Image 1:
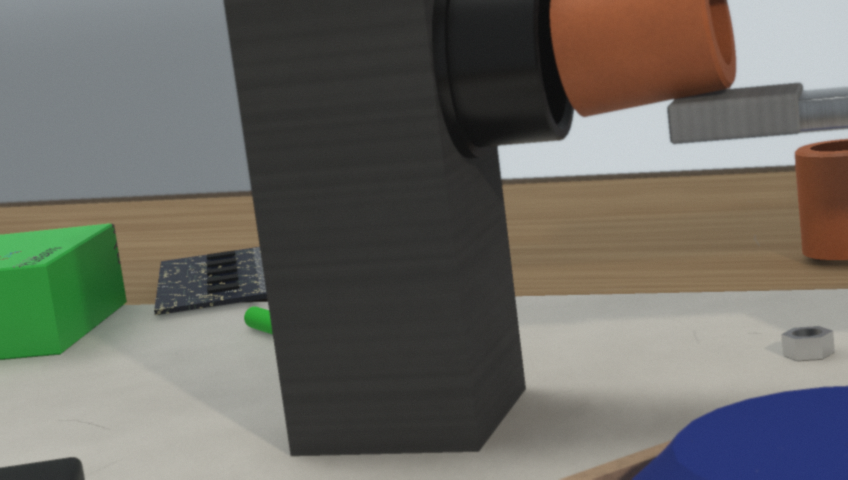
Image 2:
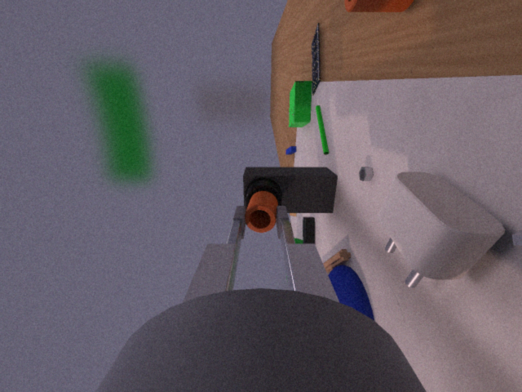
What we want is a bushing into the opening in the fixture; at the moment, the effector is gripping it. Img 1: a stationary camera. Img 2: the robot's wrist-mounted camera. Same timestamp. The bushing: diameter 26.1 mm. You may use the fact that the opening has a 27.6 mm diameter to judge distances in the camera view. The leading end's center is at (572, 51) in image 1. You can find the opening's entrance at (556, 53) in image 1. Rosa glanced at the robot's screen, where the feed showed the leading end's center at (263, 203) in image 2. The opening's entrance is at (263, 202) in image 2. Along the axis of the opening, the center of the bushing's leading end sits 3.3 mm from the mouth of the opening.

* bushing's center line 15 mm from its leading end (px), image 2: (261, 211)
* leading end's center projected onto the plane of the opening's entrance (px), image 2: (263, 202)
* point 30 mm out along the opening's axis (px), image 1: (710, 37)
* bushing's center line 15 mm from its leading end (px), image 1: (647, 35)
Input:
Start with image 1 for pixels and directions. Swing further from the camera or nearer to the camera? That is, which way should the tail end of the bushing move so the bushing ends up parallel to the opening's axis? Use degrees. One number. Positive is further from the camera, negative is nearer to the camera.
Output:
3.4
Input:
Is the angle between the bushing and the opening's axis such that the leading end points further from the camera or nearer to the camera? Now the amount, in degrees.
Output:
3.4 degrees further
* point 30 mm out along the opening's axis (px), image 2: (264, 216)
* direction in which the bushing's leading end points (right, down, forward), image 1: [-0.92, 0.16, 0.37]
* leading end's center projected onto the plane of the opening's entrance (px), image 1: (556, 53)
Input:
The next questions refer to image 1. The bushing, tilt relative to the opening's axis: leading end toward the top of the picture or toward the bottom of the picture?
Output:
down
